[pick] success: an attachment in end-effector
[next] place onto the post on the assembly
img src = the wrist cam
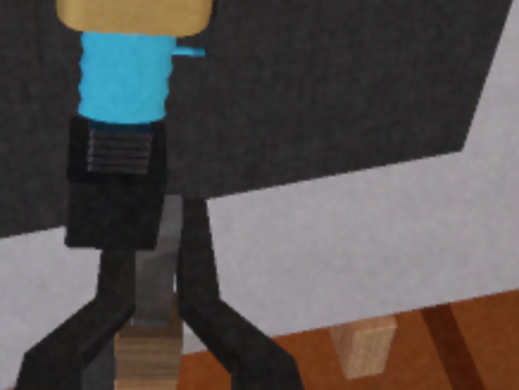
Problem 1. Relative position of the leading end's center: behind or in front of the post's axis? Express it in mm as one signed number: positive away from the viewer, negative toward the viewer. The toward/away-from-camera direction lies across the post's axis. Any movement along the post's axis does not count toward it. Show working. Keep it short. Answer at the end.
Leading end at (110, 217), post at (159, 207)
Gap along the axis ≈ 2.4 mm
Pushed straight on, it lands at (110, 224)
Its miss has a component of 19.5 px toward the viewer
Scale that way ≈ 4.13 px/mm
Offset = 19.5 / 4.13 = 4.7 mm
Answer: -4.7

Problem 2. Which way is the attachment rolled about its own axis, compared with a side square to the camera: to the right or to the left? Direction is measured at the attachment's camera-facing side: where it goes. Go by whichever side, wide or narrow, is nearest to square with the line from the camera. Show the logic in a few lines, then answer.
Across its leading end, its midline runs from (66, 216) to (155, 219)
Square to the camera, that would run from (66, 213) to (155, 222)
So it's rolled about 4° to the right
Answer: right

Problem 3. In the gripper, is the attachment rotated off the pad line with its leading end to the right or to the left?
left

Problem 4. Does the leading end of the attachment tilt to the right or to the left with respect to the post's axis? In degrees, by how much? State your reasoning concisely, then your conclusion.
Leading end at (110, 217)
50 mm back along its center line: (129, 33)
If it were straight, that would be at (113, 36)
The difference has a component of 15.4 px to the right
At about 6.5 px/mm, that's 15.4 / 6.5 = 2.4 mm
Its tail end leans asin(2.4 / 50) = 3° that way, so its leading end points to the left
Answer: 3 degrees left
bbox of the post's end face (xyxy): [137, 194, 182, 221]
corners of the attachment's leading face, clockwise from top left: (67, 185), (154, 188), (156, 252), (64, 248)
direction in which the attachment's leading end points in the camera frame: [-0.05, 0.62, 0.78]
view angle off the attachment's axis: 35 degrees
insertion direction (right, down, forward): [0.00, 0.61, 0.79]
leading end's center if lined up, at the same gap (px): (160, 201)
